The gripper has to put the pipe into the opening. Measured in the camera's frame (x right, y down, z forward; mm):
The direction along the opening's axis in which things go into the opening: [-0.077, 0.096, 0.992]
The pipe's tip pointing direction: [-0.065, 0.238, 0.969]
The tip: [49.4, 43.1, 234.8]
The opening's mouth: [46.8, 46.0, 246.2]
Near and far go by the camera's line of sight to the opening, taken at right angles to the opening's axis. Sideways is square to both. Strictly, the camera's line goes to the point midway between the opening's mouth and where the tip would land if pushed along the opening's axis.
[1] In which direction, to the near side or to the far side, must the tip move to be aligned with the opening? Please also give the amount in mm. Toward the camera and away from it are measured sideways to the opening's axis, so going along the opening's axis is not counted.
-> near side, 1.1 mm

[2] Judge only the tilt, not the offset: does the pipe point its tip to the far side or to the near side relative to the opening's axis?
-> far side

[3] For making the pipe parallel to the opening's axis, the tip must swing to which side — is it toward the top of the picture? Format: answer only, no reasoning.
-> yes

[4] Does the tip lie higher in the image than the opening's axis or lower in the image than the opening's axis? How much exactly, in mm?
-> higher, 2.3 mm
